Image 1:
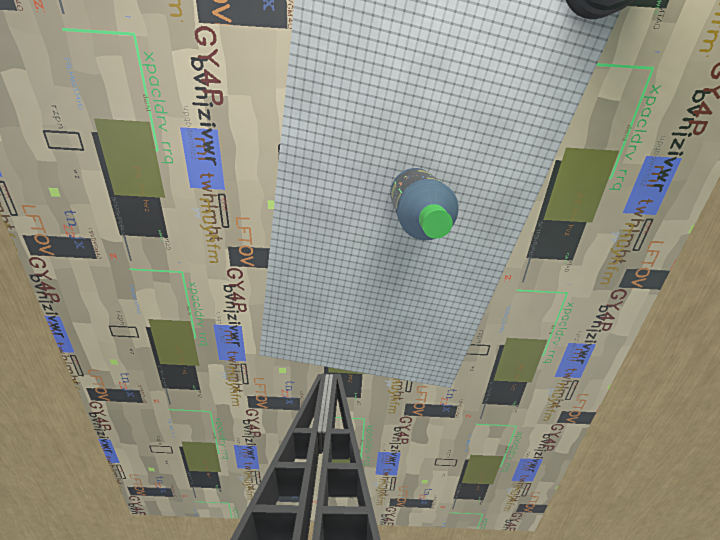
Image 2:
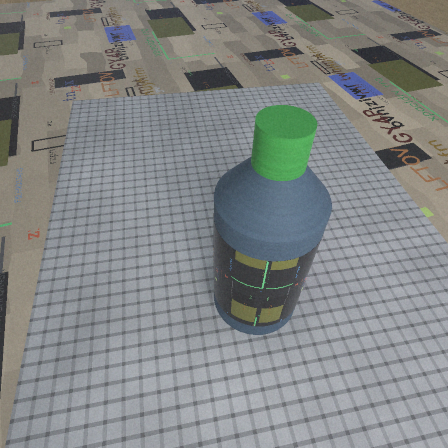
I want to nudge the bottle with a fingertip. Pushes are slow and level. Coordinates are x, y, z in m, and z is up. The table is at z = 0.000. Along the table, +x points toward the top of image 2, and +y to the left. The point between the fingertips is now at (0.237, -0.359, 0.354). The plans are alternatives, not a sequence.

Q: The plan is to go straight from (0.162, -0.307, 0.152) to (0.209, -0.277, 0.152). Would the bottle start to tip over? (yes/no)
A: yes

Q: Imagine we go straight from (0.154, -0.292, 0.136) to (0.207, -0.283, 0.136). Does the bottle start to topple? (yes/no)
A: yes
